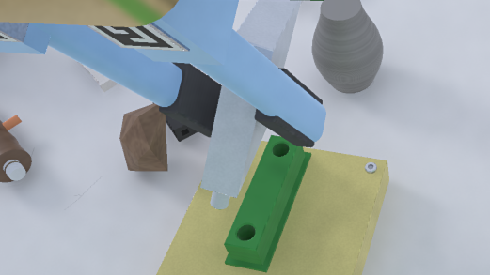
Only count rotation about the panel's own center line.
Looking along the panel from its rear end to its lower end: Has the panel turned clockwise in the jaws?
no
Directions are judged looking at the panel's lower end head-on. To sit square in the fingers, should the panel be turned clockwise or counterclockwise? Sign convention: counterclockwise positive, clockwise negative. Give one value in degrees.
+17
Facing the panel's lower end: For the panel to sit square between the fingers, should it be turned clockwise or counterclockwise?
counterclockwise
